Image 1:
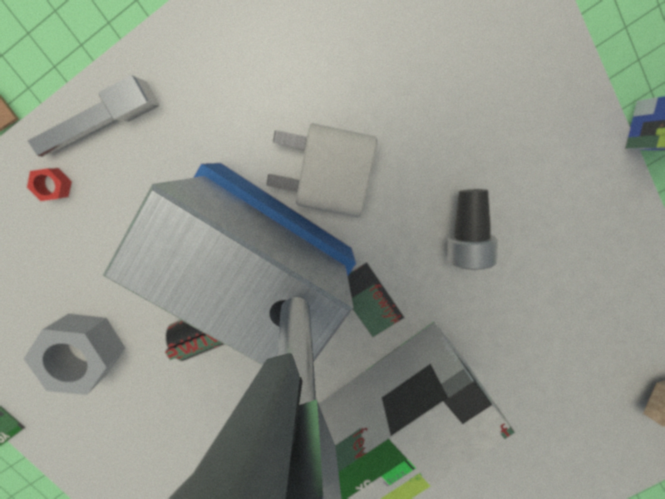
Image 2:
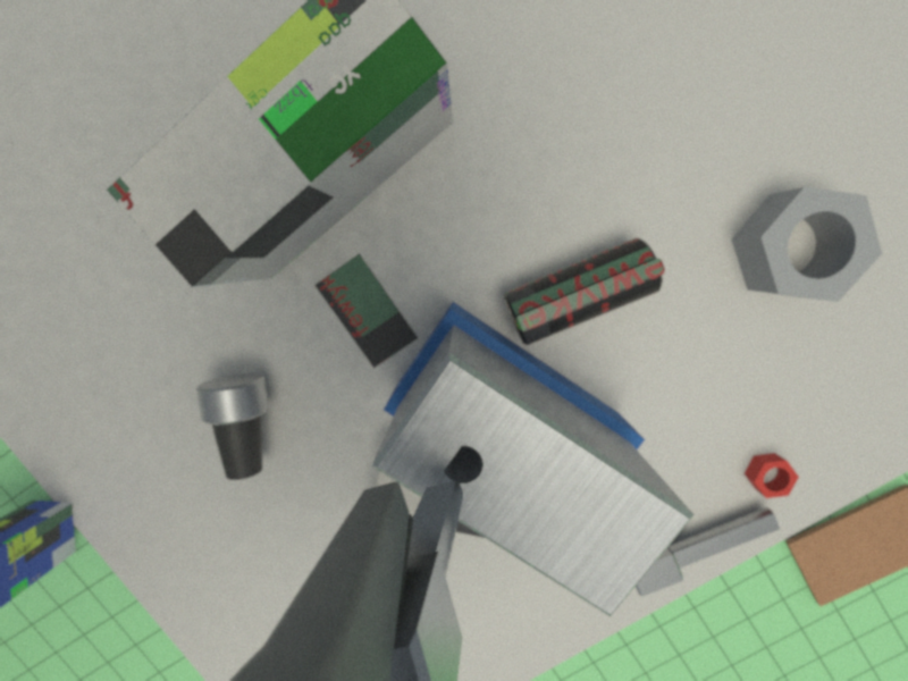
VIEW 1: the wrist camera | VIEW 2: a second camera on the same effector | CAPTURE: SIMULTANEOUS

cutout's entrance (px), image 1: (284, 313)
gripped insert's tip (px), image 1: (295, 310)
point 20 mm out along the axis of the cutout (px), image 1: (276, 343)
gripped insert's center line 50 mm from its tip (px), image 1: (294, 447)
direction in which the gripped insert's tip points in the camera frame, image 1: [-0.09, -0.37, 0.92]
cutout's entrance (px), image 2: (462, 464)
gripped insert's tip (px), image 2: (443, 494)
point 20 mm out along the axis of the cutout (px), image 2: (462, 503)
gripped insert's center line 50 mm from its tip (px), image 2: (403, 618)
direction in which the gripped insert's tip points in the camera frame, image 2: [0.09, -0.03, 1.00]
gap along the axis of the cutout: 7.1 mm
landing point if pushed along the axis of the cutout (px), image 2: (445, 481)
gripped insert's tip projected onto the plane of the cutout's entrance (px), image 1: (297, 301)
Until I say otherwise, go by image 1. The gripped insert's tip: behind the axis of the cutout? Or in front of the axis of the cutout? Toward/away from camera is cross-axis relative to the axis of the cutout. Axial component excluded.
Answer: in front
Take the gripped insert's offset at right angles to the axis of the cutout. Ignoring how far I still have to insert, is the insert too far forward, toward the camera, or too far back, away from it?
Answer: It's too far forward.
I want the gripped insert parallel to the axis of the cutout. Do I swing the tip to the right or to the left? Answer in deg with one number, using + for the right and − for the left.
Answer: 6
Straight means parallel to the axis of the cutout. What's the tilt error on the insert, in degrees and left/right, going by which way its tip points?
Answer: 6° left
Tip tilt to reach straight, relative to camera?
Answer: 7° away from the camera.
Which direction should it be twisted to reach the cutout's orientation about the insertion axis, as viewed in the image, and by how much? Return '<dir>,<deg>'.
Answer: counterclockwise,40
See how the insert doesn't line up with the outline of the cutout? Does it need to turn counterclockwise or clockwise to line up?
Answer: counterclockwise
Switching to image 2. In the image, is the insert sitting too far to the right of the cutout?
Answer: No
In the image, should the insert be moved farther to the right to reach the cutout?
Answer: Yes
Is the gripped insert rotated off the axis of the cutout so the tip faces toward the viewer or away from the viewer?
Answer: away
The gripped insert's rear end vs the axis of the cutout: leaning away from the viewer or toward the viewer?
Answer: toward
